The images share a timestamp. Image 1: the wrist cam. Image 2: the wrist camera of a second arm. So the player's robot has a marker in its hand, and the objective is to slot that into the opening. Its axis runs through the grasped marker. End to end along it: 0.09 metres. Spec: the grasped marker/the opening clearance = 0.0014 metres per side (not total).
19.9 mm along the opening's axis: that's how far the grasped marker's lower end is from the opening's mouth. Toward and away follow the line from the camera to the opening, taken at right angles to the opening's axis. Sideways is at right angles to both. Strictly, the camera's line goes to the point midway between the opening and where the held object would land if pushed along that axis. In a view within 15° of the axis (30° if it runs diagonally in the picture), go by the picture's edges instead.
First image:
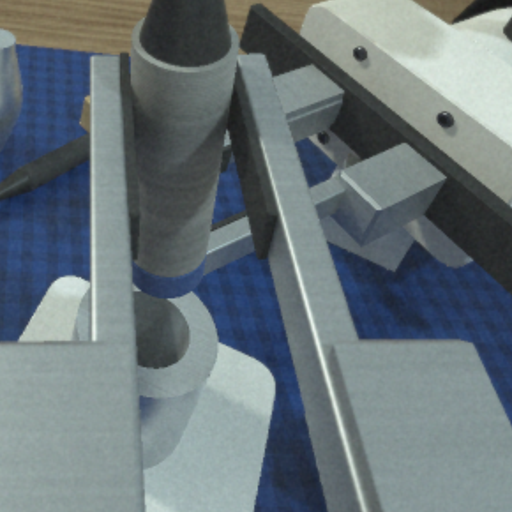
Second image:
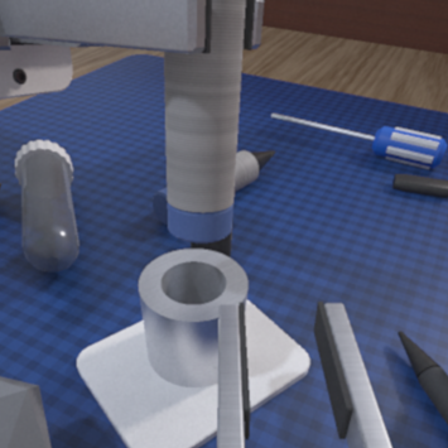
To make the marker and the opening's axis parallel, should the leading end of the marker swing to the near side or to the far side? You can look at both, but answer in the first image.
near side
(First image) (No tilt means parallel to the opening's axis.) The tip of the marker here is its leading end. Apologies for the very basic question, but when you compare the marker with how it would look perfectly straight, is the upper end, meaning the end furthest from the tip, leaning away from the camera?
No
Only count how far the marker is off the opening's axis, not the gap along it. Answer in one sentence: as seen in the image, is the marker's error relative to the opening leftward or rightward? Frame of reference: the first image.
Its error is leftward.
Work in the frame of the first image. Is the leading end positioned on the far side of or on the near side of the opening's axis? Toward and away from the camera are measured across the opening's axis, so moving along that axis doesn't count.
far side
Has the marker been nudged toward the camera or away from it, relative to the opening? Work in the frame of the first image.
Away from it
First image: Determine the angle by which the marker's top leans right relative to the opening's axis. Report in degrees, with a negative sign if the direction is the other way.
-8
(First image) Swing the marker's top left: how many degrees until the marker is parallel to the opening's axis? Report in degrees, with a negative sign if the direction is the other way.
-8
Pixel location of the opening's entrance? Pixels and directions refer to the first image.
(147, 327)
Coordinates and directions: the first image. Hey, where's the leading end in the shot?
(163, 265)
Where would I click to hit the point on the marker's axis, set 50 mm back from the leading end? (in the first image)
(179, 100)
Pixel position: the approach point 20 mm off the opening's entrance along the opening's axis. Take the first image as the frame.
(166, 273)
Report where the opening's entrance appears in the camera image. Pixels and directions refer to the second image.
(193, 282)
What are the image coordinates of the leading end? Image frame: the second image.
(199, 230)
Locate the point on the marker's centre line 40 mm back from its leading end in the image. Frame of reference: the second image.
(202, 71)
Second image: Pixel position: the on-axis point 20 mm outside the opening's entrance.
(192, 229)
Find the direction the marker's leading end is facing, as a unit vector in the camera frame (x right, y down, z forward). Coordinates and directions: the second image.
[-0.04, 0.84, 0.54]
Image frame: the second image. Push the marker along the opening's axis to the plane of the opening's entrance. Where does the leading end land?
(200, 283)
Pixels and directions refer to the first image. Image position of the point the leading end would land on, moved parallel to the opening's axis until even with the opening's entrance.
(145, 319)
